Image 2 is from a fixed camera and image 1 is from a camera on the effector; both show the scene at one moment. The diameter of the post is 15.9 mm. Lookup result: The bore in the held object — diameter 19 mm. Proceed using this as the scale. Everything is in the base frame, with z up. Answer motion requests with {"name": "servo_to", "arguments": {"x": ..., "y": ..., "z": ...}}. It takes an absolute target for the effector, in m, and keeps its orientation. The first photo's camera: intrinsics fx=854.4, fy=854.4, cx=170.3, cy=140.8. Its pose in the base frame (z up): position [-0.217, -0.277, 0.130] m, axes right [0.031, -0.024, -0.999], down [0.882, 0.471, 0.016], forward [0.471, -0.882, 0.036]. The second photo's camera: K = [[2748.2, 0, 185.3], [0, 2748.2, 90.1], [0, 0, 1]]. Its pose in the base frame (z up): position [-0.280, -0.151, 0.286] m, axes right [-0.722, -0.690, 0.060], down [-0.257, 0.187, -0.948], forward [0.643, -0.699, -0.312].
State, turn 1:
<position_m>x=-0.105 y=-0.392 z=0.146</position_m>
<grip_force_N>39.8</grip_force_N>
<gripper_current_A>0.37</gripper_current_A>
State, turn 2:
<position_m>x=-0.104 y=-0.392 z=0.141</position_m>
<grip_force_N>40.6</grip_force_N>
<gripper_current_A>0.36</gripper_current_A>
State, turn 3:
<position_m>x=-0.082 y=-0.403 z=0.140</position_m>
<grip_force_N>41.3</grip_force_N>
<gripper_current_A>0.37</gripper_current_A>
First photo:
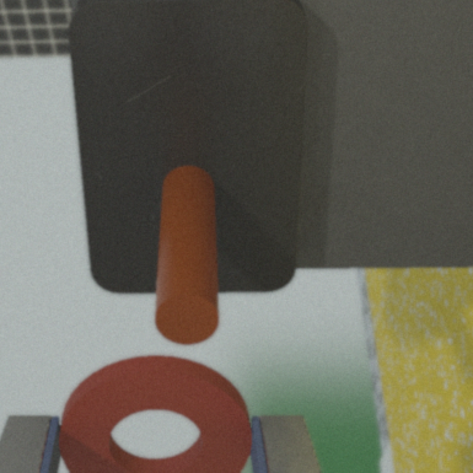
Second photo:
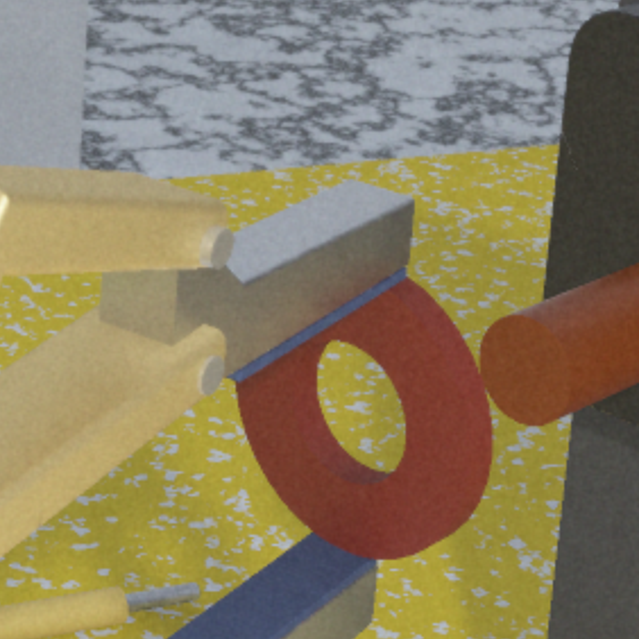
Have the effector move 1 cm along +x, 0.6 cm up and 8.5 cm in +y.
{"name": "servo_to", "arguments": {"x": -0.072, "y": -0.318, "z": 0.146}}
